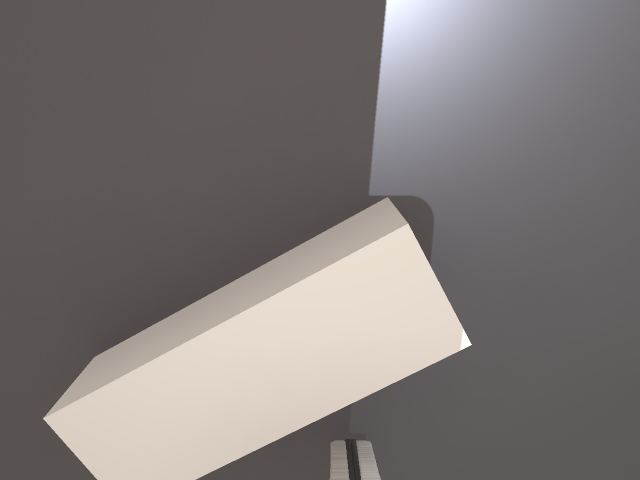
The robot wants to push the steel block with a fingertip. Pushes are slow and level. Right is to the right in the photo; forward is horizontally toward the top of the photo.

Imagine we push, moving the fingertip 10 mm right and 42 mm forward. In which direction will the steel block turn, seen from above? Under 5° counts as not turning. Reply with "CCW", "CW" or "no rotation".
CCW

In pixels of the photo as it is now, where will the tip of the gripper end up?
(398, 298)

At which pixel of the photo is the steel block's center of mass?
(260, 351)

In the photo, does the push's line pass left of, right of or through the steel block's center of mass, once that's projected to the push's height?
Right of it

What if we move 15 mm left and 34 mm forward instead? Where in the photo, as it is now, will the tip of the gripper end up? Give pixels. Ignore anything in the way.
(290, 329)
